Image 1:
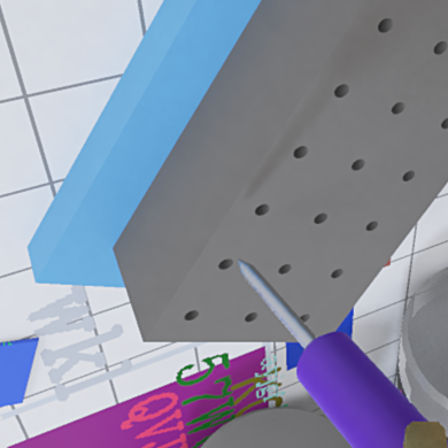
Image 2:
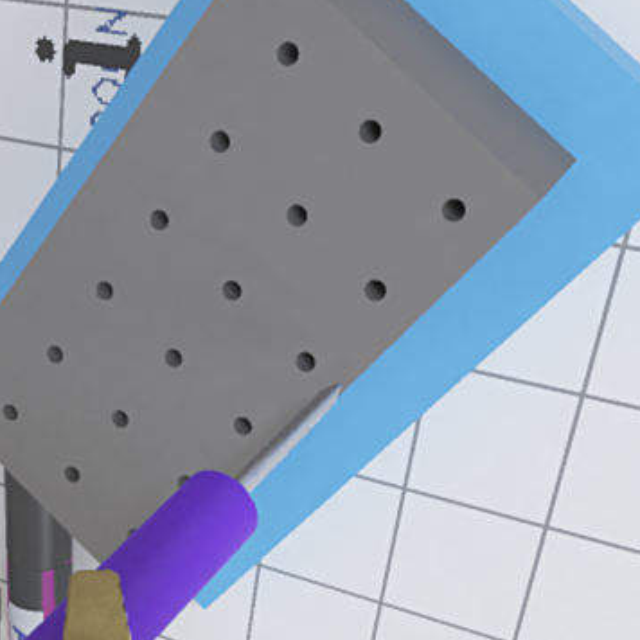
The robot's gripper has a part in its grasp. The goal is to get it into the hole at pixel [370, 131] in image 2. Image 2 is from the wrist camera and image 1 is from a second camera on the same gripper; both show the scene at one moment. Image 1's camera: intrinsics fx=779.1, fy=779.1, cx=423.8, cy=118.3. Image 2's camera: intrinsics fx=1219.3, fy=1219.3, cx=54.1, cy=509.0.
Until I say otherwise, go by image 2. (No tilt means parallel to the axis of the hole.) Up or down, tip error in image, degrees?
Up 12°
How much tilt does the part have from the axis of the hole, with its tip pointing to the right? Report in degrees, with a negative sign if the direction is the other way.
+8
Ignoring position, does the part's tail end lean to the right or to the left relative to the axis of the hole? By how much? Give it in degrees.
Left, 8°
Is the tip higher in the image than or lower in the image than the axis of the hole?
Lower
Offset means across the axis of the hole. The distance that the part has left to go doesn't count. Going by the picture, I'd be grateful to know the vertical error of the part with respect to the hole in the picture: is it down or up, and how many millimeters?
Down, 31.7 mm
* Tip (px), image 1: [238, 259]
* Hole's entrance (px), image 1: [251, 317]
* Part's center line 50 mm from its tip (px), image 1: [394, 439]
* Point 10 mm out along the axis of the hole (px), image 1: [267, 352]
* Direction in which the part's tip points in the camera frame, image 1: [-0.61, -0.39, 0.69]
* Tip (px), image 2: [340, 383]
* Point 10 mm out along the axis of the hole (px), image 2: [346, 144]
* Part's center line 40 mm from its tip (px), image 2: [180, 547]
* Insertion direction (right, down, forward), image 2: [0.49, -0.40, 0.77]
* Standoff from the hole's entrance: 8.7 mm
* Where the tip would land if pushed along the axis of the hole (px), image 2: [359, 363]
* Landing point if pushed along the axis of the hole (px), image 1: [223, 227]
